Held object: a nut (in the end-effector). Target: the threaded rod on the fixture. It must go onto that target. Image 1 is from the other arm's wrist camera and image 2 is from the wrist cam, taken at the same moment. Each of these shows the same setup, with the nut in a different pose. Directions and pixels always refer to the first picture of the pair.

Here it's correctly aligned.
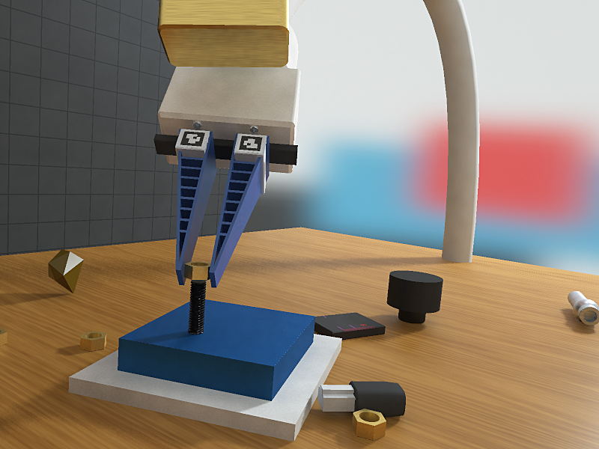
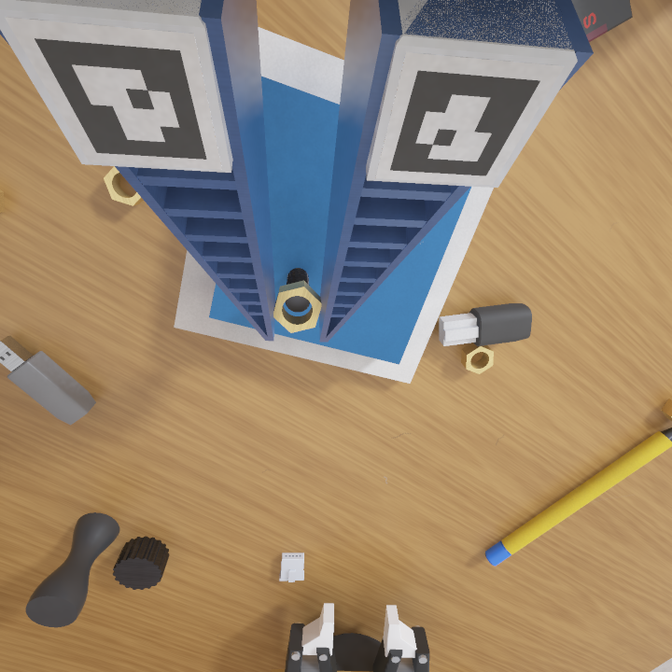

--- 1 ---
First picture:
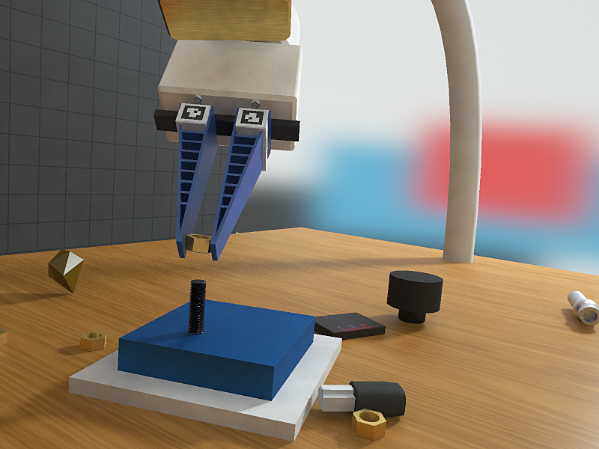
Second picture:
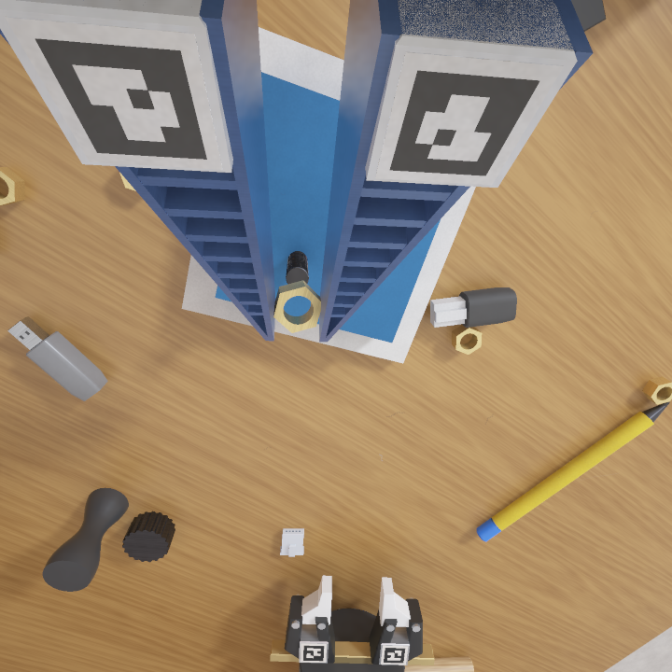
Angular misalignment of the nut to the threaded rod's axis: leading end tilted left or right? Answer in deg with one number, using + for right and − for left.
-5
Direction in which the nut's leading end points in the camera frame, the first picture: [-0.17, 0.98, 0.11]
